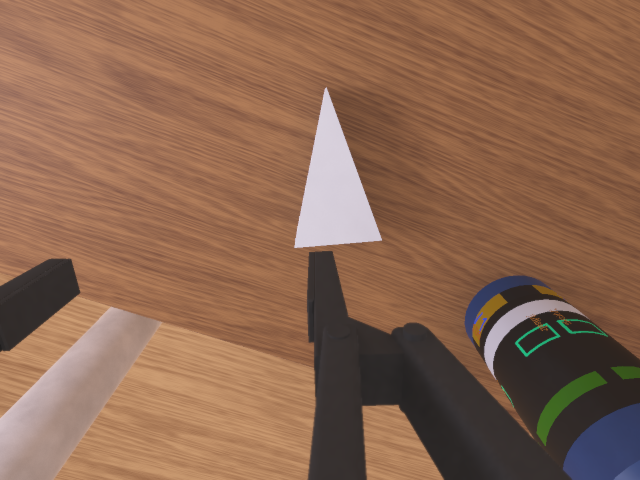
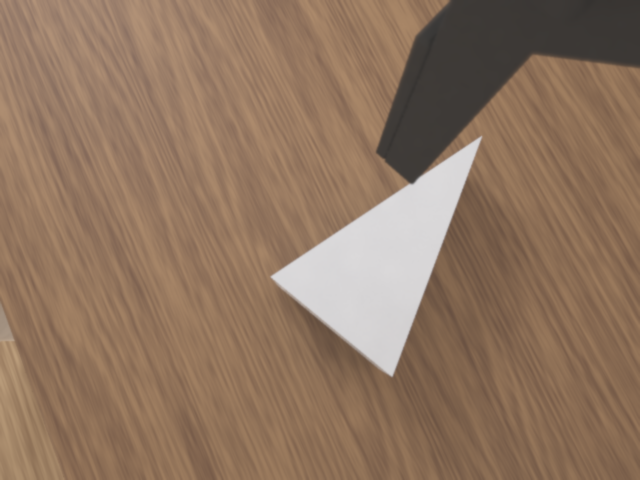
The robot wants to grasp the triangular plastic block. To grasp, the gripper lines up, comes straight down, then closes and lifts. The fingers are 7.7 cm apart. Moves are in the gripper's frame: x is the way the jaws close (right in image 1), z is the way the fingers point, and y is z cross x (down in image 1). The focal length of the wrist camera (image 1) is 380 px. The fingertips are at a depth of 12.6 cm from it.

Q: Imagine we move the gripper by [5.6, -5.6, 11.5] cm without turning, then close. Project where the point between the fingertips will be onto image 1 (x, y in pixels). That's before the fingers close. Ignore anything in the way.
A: [340, 93]

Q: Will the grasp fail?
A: No
